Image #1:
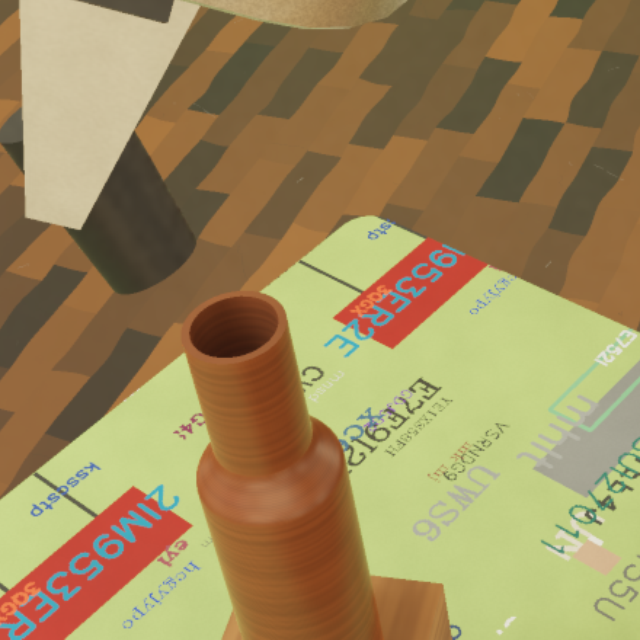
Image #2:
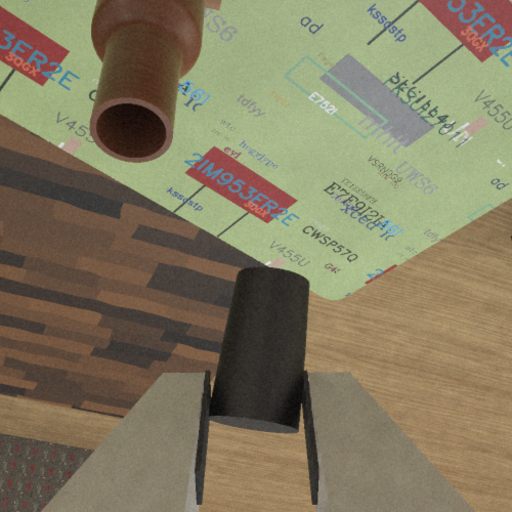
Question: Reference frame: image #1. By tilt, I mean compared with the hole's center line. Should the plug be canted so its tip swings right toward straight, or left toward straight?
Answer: Left

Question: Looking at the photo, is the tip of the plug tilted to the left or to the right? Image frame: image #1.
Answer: To the right.

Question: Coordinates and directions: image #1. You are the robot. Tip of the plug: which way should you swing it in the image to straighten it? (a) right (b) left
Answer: b

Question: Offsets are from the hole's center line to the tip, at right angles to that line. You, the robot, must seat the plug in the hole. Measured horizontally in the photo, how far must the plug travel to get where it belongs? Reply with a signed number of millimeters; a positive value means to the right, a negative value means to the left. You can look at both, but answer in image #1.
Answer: +9.5 mm

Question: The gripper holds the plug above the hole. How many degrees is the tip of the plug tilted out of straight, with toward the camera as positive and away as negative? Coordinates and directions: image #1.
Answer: +13°

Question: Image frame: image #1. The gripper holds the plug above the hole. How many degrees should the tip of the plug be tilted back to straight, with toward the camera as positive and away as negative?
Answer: -13°

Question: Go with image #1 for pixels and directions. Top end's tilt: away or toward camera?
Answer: away

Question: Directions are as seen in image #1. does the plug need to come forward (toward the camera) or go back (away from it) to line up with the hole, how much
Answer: back, 30.3 mm
